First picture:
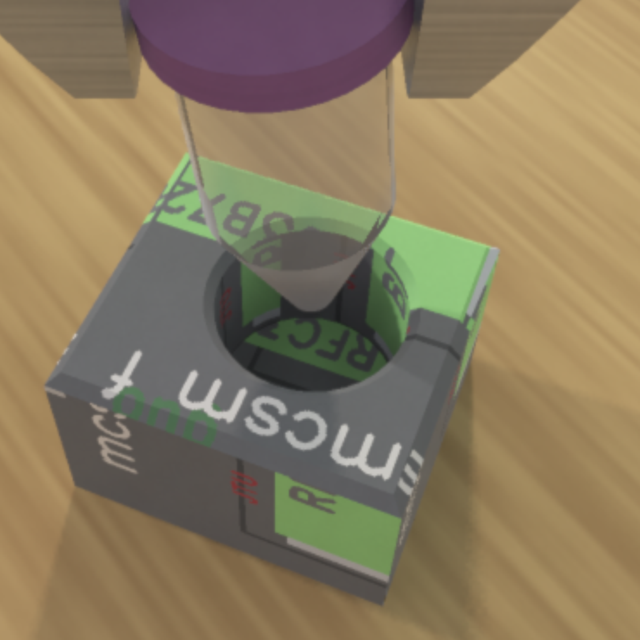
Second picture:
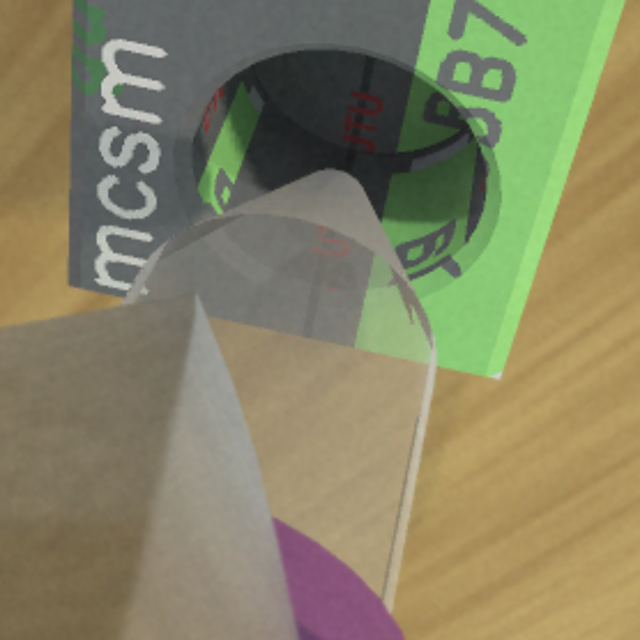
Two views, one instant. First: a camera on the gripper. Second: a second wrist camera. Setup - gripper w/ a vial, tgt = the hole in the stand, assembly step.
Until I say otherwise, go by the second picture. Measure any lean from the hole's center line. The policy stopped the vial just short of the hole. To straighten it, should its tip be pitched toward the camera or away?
Its tip should be pitched toward the camera.
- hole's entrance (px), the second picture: (335,186)
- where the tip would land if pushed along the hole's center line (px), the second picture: (336,186)
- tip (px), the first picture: (311,293)
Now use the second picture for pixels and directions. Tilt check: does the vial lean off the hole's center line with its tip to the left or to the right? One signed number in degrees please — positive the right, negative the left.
2.5
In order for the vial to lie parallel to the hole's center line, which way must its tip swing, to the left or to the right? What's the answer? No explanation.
left
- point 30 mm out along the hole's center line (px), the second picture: (270,428)
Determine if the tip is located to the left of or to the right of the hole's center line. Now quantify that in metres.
0.0000 m
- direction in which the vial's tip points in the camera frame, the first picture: [0.10, 0.60, 0.80]
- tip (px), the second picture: (333,198)
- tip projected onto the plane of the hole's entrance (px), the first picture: (311,300)
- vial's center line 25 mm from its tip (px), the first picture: (296,177)
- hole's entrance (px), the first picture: (311,301)
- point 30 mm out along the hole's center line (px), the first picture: (318,159)
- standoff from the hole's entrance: 0.0018 m
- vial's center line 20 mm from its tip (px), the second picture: (285,331)
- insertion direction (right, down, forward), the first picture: [0.00, 0.60, 0.80]
